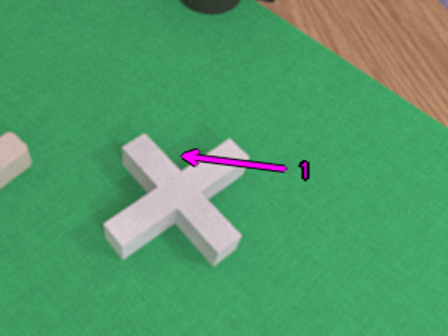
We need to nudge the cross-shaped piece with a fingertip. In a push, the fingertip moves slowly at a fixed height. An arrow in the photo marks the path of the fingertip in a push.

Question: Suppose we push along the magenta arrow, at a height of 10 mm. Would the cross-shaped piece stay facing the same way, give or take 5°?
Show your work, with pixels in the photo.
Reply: The push goes from (283, 168) to (184, 156).
In the photo, it goes mostly left.
The center of mass is at (177, 197).
The push's line passes above the center of mass.
Pushing left, above the center of mass, turns it counterclockwise.
Answer: No.
